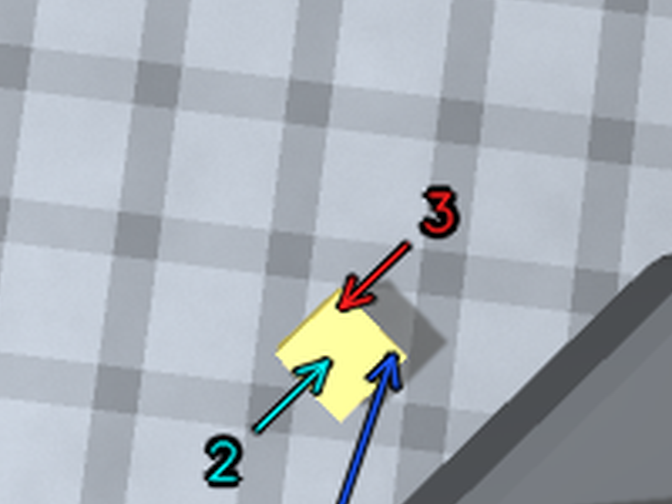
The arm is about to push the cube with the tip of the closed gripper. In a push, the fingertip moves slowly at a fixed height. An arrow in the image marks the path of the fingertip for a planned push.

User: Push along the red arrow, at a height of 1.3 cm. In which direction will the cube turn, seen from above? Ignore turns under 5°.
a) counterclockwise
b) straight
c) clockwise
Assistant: a
